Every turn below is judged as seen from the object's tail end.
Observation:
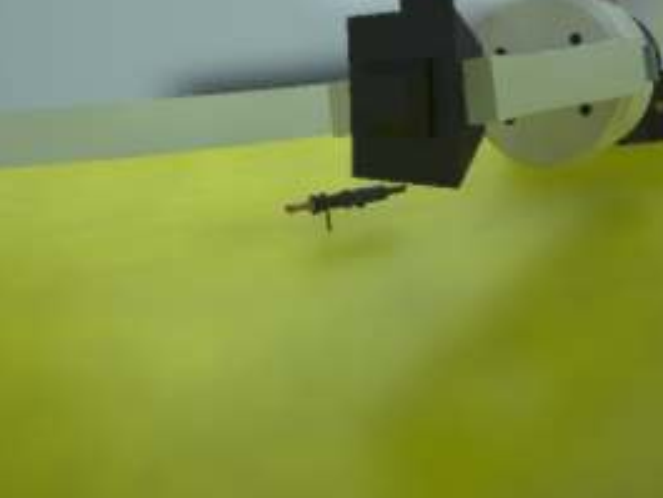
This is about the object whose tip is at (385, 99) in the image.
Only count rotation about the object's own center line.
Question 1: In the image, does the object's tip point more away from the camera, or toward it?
Toward
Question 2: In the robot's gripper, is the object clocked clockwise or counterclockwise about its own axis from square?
Counterclockwise
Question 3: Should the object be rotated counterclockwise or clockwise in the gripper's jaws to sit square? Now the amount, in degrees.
6° clockwise
